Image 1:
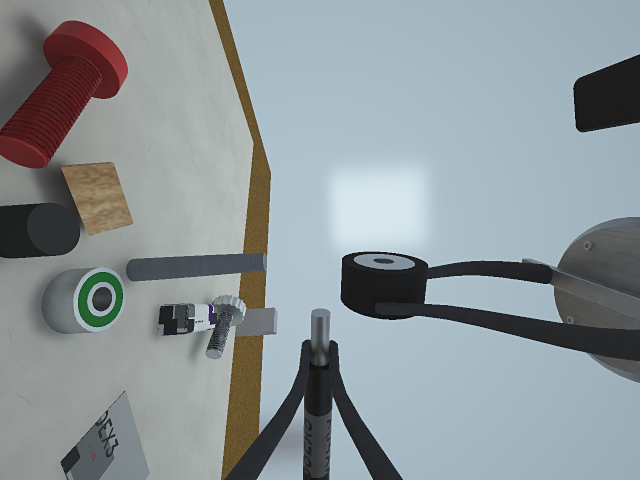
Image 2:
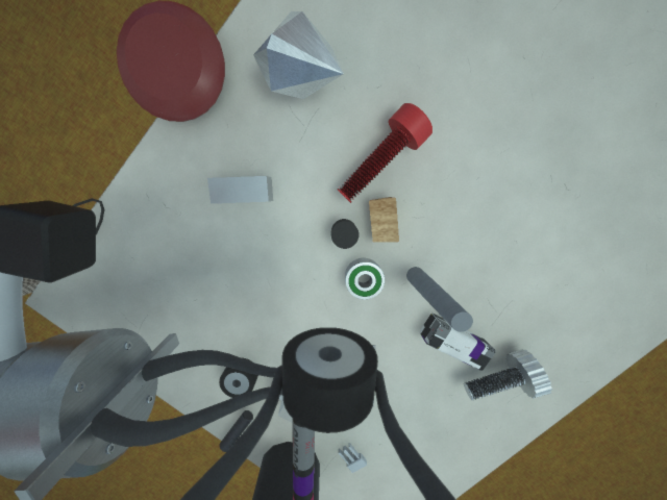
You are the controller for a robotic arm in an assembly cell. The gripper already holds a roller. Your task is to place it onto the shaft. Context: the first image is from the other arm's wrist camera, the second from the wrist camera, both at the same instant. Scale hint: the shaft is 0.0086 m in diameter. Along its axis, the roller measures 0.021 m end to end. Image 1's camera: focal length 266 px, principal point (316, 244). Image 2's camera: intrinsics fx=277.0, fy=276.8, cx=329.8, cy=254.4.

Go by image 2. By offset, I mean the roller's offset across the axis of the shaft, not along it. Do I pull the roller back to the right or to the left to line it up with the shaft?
left

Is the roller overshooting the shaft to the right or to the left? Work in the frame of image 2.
right

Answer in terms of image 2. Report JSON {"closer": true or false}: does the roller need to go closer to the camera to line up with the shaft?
{"closer": false}

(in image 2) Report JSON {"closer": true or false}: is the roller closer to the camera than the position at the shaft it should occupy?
{"closer": true}

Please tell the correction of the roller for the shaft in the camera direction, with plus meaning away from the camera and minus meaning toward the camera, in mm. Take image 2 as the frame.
+30.3 mm
